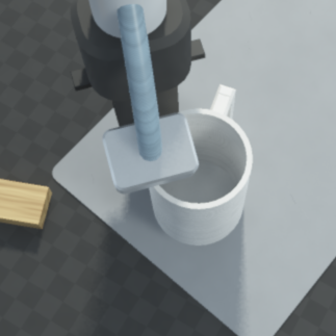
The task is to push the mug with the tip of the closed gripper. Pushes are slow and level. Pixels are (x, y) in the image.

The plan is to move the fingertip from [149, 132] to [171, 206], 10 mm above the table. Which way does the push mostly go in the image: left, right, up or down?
down

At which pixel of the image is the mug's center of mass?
[201, 176]

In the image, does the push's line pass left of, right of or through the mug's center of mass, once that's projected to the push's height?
Left of it

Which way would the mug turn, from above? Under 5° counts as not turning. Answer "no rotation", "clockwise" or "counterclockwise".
counterclockwise
